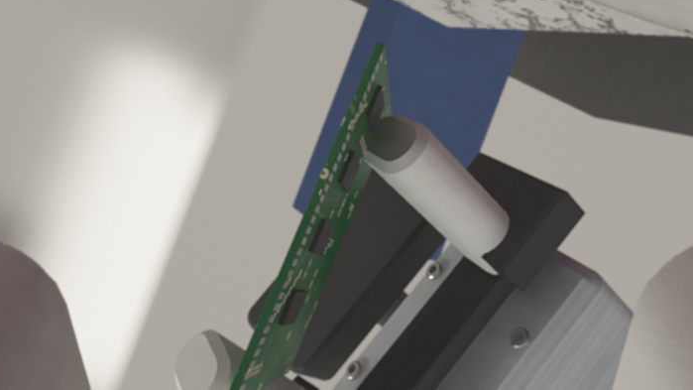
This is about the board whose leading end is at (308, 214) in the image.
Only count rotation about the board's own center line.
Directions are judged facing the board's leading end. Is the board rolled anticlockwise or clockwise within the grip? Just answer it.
Anticlockwise
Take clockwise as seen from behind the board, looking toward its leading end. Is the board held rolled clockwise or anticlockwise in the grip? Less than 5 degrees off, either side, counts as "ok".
Clockwise
